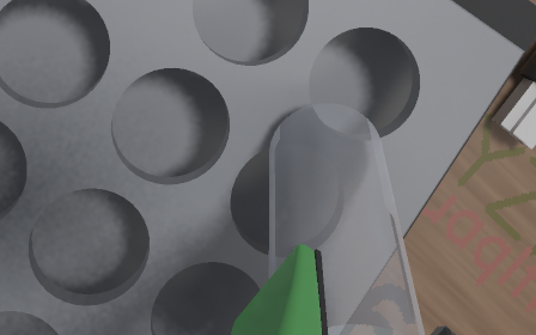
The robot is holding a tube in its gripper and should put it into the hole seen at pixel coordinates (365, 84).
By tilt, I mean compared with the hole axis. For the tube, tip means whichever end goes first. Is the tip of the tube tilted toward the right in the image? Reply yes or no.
yes

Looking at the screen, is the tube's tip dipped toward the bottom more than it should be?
No

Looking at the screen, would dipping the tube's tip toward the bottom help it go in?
Yes

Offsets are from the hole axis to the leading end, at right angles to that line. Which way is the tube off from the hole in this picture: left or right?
left

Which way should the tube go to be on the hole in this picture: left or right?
right

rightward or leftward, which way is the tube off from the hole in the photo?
leftward

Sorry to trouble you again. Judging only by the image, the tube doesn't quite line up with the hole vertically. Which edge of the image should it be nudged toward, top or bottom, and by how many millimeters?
Top, 12.6 mm

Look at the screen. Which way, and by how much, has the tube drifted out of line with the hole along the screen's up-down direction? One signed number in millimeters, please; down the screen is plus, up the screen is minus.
+12.6 mm

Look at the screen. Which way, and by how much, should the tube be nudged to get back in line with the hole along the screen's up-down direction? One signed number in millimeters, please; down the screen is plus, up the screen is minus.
-12.6 mm
